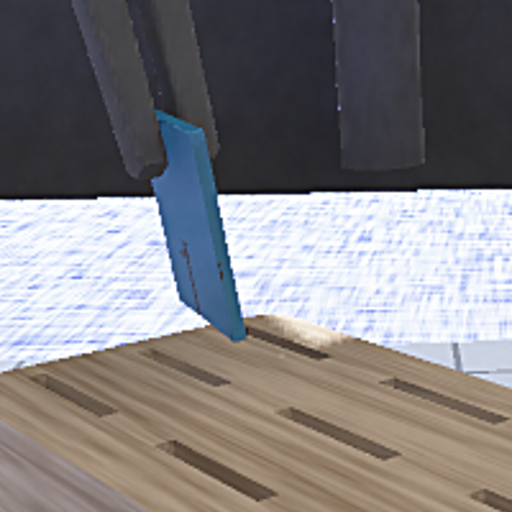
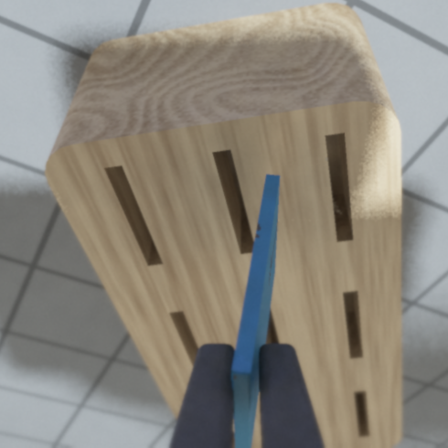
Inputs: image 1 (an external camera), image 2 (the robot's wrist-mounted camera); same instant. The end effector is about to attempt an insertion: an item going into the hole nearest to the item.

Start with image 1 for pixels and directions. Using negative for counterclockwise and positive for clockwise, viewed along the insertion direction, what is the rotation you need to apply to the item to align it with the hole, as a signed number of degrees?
-10°
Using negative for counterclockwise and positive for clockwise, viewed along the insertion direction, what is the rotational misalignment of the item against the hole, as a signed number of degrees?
+10°
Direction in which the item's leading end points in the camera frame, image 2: [0.15, -0.68, 0.72]
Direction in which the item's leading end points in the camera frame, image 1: [0.14, 0.91, 0.39]
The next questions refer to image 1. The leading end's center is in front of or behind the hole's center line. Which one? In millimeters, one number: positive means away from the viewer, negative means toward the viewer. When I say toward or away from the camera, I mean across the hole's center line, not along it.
+3.1
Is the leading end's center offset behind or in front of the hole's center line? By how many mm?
3.1 mm behind
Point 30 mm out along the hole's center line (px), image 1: x=164, y=171
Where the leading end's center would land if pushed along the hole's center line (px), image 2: x=269, y=200
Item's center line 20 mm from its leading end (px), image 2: x=254, y=334
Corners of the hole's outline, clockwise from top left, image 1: x=134, y=352, x=151, y=348, x=233, y=382, x=215, y=387
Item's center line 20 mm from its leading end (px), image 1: x=184, y=196
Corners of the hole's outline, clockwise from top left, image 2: x=212, y=152, x=230, y=149, x=256, y=252, x=240, y=254
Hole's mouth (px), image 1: x=181, y=366
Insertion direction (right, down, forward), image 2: [-0.01, -0.65, 0.76]
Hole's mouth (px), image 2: x=236, y=206
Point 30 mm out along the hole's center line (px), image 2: x=234, y=360
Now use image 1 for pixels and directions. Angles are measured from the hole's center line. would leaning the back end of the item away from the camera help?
yes
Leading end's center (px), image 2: x=271, y=226
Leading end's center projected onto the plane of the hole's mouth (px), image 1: x=214, y=358
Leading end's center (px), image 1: x=211, y=319
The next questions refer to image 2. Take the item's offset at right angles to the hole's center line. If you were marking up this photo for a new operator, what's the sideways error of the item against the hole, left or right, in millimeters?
Right, 5.9 mm
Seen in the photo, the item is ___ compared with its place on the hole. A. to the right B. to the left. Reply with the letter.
A
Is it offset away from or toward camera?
Toward
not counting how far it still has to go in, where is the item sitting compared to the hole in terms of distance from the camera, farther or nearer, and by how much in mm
nearer, 1.2 mm
